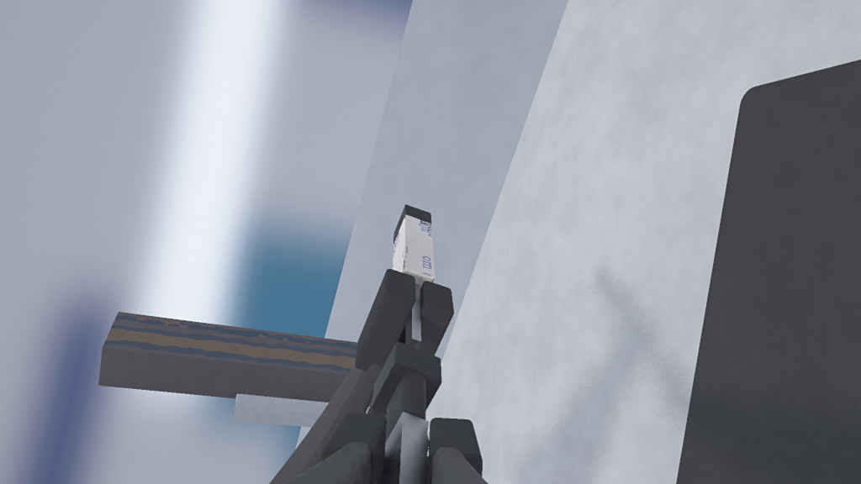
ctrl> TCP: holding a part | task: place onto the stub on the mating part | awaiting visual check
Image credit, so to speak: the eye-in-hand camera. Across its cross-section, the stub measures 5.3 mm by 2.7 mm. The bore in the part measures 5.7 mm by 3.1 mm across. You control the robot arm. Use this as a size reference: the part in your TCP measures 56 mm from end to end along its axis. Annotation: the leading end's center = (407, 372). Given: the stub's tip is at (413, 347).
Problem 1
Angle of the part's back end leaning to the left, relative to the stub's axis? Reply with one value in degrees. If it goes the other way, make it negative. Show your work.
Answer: Leading end at (407, 372)
30 mm back along its center line: (403, 451)
If it were straight, that would be at (406, 455)
The difference has a component of 2.9 px to the left
At about 4.57 px/mm, that's 2.9 / 4.57 = 0.6 mm
Its back end leans asin(0.6 / 30) = 1° that way, so its leading end points to the right
Answer: 1
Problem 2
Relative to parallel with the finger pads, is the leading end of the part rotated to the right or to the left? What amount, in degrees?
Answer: Left, 2°
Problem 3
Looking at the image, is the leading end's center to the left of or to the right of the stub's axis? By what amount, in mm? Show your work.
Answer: Leading end at (407, 372), stub at (413, 347)
Gap along the axis ≈ 11.0 mm
Pushed straight on, it lands at (407, 347)
Its miss has a component of 5.8 px to the left
Scale that way ≈ 3.6 px/mm
Offset = 5.8 / 3.6 = 1.6 mm
Answer: Left, 1.6 mm
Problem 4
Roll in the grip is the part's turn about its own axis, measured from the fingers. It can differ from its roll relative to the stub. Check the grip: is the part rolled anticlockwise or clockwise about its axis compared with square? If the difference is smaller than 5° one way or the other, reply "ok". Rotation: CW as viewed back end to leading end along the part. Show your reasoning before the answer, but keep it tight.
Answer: Across its leading end, its midline runs from (384, 363) to (429, 380)
Square in the fingers, that would run from (382, 371) to (431, 372)
So it's rolled about 22° clockwise
Answer: Clockwise
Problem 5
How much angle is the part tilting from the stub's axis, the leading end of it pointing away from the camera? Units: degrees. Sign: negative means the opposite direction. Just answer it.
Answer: 2
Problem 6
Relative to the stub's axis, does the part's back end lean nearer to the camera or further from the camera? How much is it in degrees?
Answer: Nearer, 2°
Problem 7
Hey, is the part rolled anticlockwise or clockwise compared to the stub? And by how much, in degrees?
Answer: Clockwise, 4°
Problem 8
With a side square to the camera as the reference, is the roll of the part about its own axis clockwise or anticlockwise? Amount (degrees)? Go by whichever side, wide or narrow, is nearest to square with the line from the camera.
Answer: Clockwise, 22°
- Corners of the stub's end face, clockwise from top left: (412, 338), (421, 341), (414, 356), (405, 353)
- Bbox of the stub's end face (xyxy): [405, 338, 421, 356]
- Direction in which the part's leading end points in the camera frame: [-0.01, -0.39, 0.92]
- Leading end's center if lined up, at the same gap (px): (413, 371)
